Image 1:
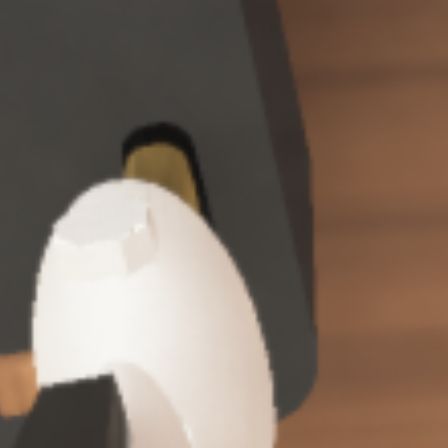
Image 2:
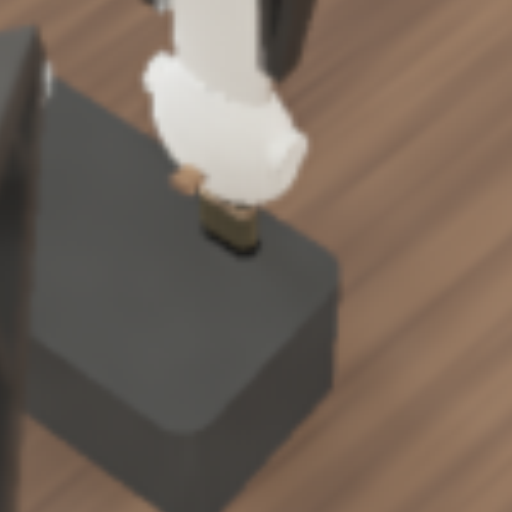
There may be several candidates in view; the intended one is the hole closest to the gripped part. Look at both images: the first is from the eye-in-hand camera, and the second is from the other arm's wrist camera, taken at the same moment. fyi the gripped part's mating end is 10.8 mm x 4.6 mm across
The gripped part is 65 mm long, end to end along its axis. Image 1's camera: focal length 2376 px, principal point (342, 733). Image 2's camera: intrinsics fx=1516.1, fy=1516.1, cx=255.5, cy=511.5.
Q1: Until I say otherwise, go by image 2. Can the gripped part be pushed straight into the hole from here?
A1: Yes. It's lined up and straight, so guide it straight in.
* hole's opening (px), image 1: (169, 197)
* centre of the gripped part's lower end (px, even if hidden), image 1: (168, 210)
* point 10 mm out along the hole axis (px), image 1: (165, 261)
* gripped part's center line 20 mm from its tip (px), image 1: (158, 346)
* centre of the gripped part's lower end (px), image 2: (229, 228)
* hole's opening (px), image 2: (229, 236)
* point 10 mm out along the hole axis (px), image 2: (227, 199)
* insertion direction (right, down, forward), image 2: [0.01, 0.45, 0.89]
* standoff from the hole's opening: 0.002 m
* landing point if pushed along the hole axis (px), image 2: (229, 236)
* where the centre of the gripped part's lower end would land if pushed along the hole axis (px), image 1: (169, 197)
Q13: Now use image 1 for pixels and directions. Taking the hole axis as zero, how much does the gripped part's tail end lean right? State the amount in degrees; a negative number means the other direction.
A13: 0
